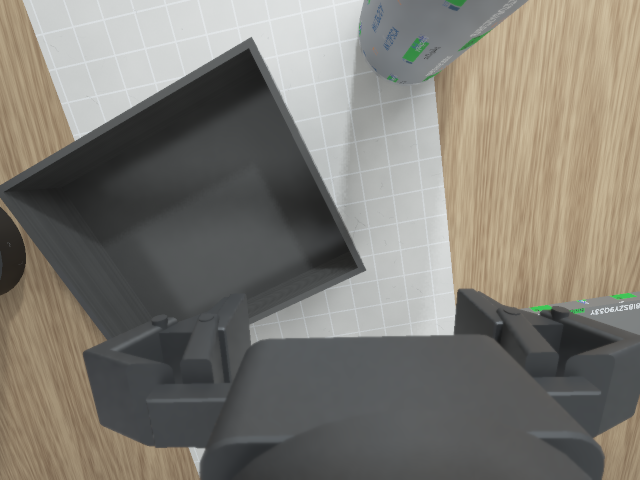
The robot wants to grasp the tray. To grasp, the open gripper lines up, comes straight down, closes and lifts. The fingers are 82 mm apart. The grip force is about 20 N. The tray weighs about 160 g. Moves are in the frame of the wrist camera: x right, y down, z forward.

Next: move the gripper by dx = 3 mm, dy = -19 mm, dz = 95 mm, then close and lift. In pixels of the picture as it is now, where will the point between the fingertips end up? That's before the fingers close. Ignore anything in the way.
(341, 257)

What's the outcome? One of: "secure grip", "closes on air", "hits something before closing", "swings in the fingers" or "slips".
swings in the fingers
